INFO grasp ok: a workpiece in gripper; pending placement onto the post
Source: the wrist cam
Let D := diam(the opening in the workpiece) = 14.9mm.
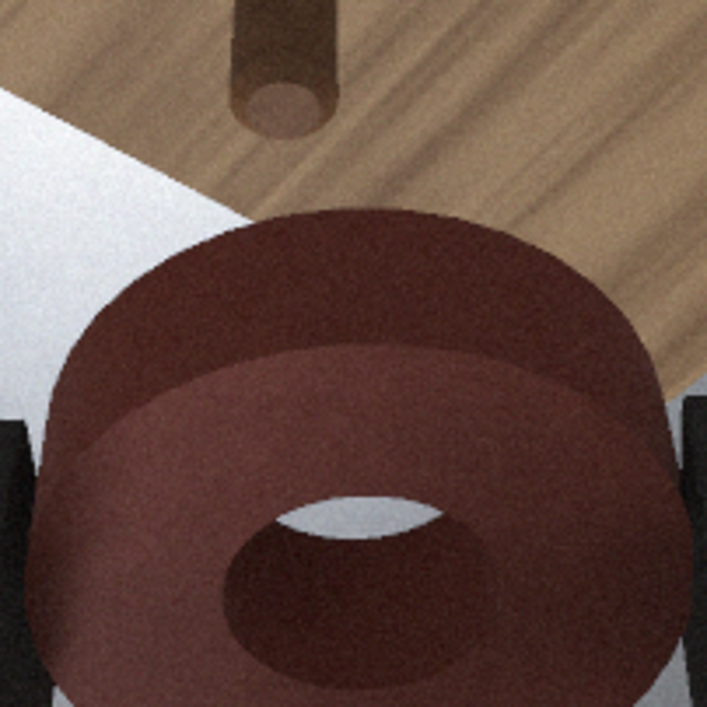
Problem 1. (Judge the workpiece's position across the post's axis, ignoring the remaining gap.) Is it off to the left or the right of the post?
right
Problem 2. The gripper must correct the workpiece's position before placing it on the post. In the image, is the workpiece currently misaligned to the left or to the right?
To the right
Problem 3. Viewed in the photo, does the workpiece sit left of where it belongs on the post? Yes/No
No
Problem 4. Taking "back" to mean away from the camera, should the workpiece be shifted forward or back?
forward
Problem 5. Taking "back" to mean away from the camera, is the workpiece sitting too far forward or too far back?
too far back
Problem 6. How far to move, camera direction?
1 mm toward the camera.
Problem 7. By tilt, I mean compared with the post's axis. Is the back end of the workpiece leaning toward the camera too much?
Yes
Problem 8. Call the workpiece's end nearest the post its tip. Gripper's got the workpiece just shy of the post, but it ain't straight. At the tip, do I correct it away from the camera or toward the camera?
Toward
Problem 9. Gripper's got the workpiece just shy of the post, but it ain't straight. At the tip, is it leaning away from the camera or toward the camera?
Away
